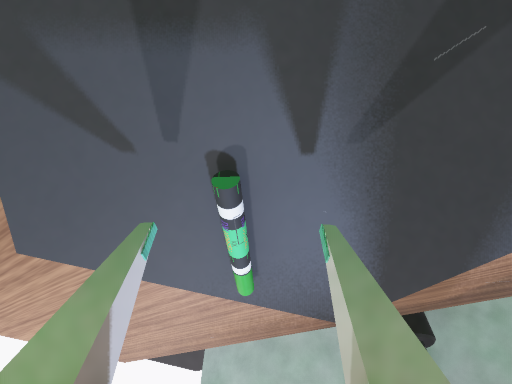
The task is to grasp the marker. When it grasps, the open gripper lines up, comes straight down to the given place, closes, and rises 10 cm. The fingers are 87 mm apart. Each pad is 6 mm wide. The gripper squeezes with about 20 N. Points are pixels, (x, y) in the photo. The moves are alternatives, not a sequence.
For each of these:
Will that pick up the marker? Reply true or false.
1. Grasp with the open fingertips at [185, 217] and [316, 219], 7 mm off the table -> true
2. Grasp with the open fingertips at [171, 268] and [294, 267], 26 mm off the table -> false
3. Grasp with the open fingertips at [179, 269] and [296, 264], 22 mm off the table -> false
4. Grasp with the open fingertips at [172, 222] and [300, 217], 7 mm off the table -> true
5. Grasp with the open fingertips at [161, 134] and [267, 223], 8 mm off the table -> false
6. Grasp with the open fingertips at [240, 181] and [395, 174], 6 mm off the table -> false
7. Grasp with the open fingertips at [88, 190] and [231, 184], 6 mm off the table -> false
